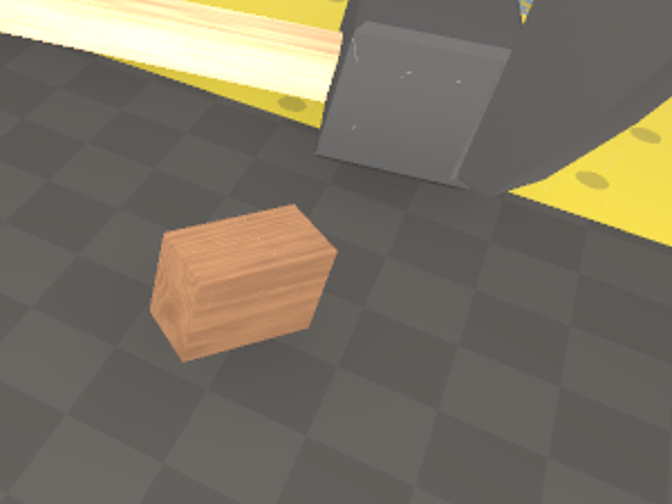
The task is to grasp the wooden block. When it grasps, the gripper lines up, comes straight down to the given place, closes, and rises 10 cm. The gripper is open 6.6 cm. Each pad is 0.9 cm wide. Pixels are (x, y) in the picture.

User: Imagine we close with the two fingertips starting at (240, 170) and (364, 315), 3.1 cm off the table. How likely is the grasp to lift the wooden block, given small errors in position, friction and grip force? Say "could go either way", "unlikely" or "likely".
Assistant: could go either way
